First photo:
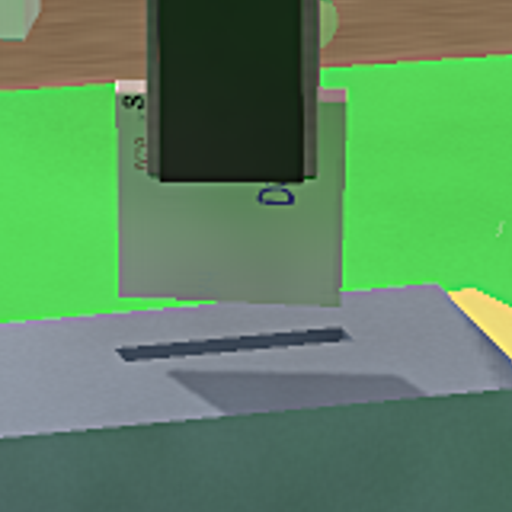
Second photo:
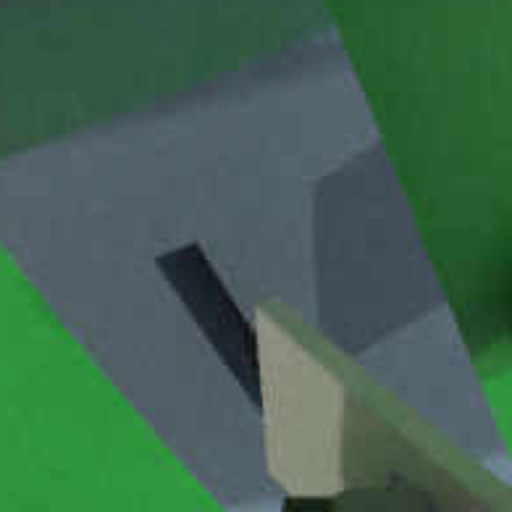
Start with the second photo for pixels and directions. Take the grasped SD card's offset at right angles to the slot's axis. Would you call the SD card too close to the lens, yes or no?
No
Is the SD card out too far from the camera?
Yes
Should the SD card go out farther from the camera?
No
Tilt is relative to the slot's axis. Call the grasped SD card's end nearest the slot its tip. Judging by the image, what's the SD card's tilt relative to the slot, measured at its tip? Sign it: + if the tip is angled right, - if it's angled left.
-27°
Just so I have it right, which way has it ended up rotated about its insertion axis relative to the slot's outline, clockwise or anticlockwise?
Clockwise
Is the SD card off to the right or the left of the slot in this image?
The right
